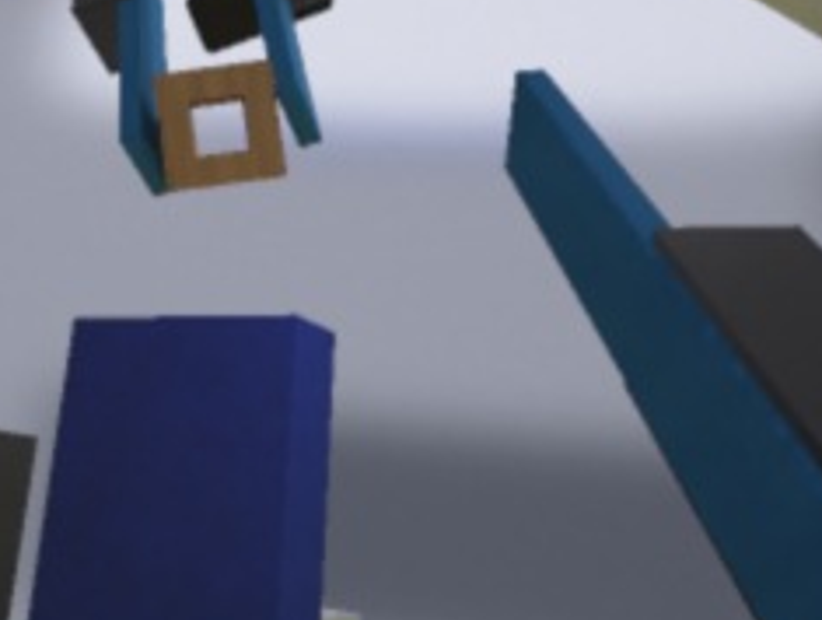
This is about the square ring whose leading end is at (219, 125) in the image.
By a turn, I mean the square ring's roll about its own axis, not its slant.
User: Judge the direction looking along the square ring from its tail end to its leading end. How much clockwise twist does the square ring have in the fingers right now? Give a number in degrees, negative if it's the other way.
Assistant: -10.9

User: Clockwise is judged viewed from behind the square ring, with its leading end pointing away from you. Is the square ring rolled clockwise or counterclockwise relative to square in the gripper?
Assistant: Counterclockwise

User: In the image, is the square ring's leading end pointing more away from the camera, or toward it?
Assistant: Toward

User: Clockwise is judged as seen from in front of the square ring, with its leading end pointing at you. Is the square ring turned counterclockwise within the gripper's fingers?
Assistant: No
